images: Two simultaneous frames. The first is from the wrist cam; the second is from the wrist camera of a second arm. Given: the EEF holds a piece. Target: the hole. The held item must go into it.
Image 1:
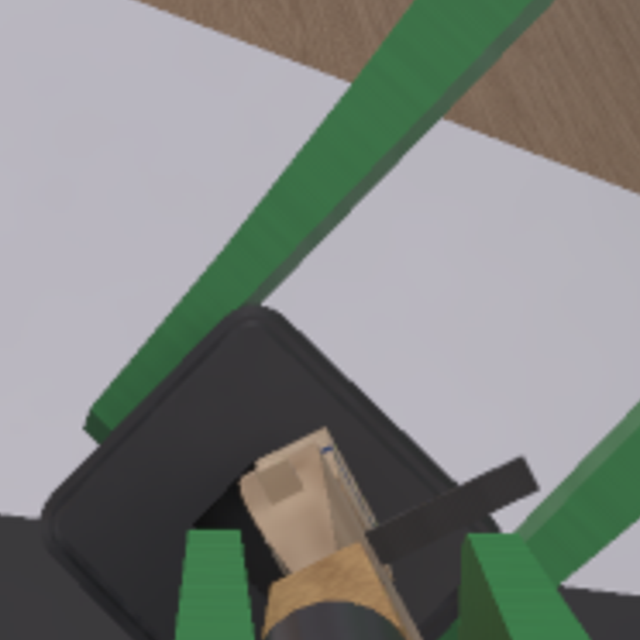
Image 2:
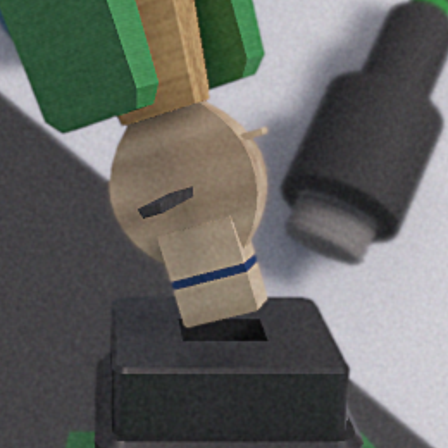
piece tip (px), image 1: (316, 490)
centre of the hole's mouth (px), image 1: (269, 538)
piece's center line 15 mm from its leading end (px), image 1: (340, 596)
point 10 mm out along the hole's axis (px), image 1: (268, 540)
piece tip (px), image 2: (227, 313)
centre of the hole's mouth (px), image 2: (222, 329)
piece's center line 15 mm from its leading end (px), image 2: (176, 147)
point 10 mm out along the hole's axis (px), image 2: (225, 223)
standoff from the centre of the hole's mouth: 3.0 mm
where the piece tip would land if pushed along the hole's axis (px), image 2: (226, 345)
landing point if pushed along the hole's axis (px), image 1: (316, 491)
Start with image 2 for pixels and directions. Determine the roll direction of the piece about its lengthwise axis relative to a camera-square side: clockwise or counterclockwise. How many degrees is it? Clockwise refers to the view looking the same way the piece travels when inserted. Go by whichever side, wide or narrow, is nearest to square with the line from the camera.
17° clockwise
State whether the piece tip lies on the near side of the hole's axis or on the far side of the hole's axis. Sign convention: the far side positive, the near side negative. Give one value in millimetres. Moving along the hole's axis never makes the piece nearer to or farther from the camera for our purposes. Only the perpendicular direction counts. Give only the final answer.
-3.9
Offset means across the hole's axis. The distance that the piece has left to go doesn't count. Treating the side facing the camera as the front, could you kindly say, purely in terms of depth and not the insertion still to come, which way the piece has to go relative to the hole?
Toward the back
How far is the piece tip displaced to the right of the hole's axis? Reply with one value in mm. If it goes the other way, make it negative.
0.4
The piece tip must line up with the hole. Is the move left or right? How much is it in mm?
0.4 mm left
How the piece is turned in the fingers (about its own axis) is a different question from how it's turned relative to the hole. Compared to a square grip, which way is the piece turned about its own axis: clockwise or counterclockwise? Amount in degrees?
28° counterclockwise
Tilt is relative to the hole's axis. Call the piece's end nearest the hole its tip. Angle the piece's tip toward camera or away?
away
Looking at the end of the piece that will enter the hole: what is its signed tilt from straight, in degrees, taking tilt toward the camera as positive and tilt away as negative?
11°
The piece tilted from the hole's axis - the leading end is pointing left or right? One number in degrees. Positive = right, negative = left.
19
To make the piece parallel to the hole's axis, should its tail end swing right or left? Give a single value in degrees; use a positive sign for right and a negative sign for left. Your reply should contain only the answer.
19
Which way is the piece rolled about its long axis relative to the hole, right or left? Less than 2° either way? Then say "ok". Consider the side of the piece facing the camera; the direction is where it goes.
left
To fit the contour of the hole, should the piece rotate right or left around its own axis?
right
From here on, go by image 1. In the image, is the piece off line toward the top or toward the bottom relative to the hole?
Toward the top
